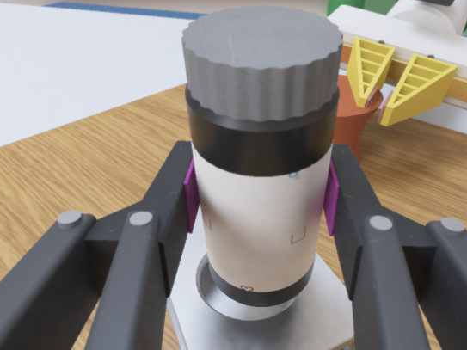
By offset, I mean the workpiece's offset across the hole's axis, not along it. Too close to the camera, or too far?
Too close.
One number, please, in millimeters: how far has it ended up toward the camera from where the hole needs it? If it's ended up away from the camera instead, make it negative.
+4.1 mm
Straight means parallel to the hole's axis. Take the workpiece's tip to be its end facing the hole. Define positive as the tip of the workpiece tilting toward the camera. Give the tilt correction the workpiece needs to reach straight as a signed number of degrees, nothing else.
8
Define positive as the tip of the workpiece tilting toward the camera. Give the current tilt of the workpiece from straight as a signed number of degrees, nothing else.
-8
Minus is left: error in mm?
4.4 mm
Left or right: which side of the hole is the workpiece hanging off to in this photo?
right
